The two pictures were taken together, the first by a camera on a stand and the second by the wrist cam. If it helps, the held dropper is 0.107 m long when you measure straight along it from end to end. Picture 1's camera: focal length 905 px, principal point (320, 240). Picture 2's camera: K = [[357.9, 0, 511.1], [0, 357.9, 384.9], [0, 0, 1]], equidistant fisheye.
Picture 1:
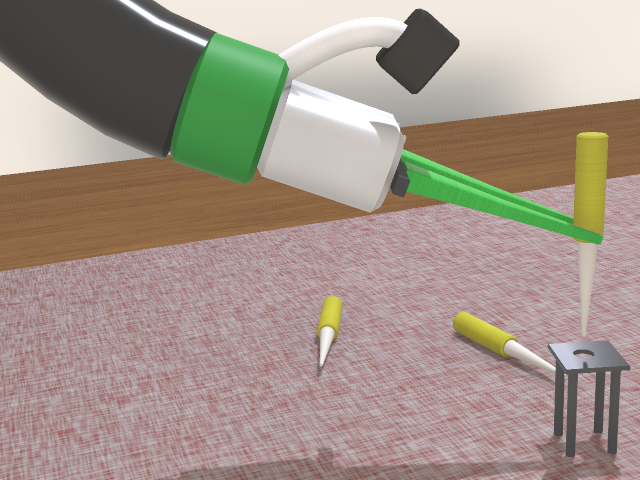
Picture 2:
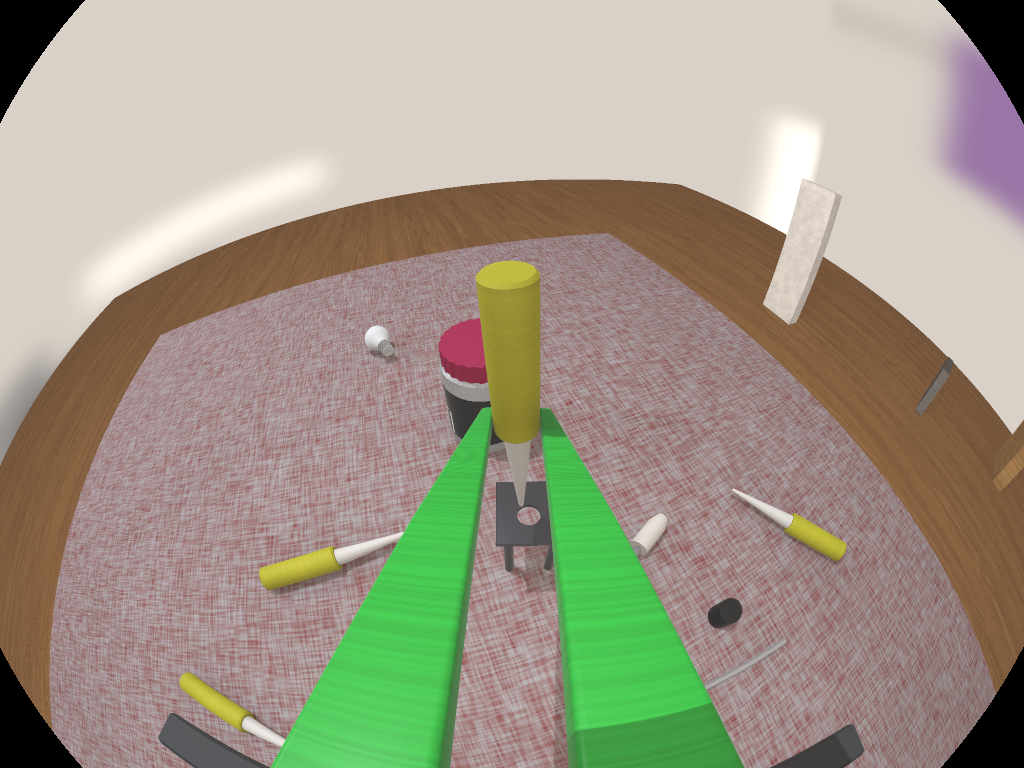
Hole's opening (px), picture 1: (583, 353)
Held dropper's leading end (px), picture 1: (583, 335)
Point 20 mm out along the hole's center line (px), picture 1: (584, 318)
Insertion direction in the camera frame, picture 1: [0.05, 0.95, 0.29]
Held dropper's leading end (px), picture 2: (521, 504)
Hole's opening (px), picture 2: (528, 514)
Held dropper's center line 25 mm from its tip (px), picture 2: (519, 473)
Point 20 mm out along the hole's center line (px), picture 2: (530, 493)
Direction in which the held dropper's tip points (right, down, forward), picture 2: [0.05, 0.74, 0.67]
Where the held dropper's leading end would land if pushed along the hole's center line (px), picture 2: (521, 513)
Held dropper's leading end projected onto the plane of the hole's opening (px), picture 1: (583, 350)
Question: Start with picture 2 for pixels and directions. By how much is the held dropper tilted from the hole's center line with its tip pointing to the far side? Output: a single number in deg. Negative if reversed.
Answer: -1
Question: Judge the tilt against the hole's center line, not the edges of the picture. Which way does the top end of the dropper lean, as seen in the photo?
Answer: Left
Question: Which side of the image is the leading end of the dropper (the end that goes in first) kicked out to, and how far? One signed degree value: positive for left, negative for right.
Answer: -2°
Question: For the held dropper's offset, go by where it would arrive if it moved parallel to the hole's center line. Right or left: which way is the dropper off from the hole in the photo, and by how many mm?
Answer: Left, 3.7 mm
